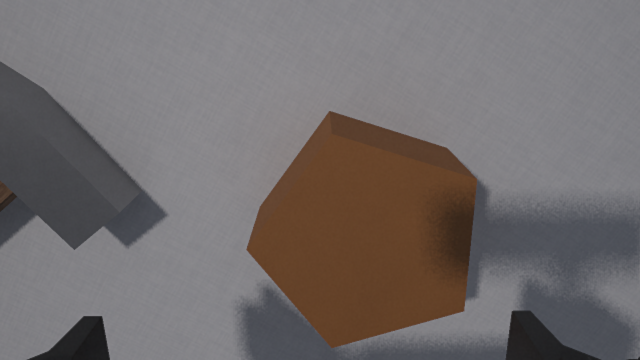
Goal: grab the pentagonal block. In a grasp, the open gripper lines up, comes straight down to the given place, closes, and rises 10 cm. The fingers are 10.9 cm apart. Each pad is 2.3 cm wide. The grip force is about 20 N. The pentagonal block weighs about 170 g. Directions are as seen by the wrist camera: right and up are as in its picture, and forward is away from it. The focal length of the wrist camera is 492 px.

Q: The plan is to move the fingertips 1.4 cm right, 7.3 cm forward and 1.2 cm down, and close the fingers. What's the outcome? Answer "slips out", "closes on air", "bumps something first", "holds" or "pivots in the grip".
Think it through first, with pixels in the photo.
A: Open fingertips: [215, 321] and [474, 318]
Their height above the table: 2.0 cm
Way in: clear.
The fingers overlap it by 2.1 cm from their tips.
They meet a corner or a slope.
That's too steep for friction to hold.
Answer: slips out
